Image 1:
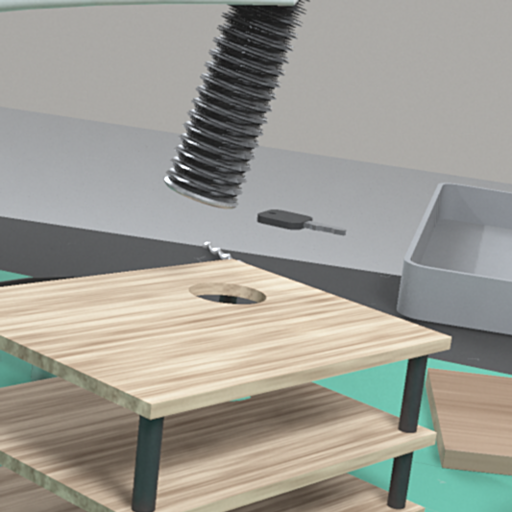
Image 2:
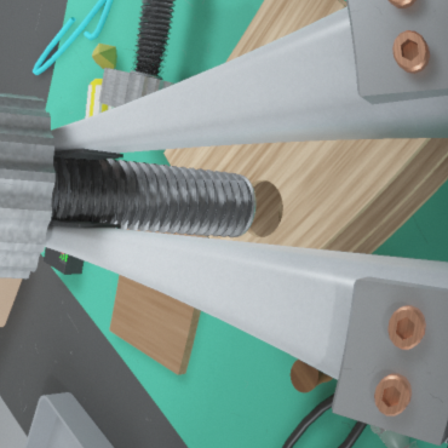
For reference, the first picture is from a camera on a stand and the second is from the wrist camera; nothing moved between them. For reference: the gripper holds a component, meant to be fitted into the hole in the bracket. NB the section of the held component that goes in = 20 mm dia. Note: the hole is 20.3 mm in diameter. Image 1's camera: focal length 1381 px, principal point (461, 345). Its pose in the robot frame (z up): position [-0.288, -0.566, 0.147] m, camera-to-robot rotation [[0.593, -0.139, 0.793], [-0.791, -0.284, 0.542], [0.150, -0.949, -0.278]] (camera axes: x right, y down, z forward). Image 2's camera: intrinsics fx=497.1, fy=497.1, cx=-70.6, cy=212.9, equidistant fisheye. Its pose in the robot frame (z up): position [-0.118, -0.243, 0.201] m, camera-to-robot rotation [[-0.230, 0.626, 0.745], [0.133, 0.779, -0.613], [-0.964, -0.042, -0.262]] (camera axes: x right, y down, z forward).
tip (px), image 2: (238, 205)
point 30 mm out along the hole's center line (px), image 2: (206, 204)
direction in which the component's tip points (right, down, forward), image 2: [1.00, 0.07, 0.04]
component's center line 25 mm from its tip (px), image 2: (171, 199)
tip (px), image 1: (200, 195)
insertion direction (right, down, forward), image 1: [-0.15, 0.95, 0.28]
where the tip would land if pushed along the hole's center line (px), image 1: (190, 289)
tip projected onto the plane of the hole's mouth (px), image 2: (281, 209)
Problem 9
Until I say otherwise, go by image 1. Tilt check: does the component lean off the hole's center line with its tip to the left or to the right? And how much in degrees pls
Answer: 13 deg left
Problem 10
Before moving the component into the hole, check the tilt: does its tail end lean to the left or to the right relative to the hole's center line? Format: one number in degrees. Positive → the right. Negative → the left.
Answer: +13
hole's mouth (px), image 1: (227, 293)
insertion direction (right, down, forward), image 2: [0.96, 0.04, 0.26]
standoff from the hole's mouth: 25.1 mm
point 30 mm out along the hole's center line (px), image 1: (240, 180)
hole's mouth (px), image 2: (260, 208)
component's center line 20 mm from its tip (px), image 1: (226, 121)
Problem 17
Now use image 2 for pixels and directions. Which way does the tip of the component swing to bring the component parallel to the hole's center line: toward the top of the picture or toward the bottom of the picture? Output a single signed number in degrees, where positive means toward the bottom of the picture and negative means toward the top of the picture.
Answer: -1
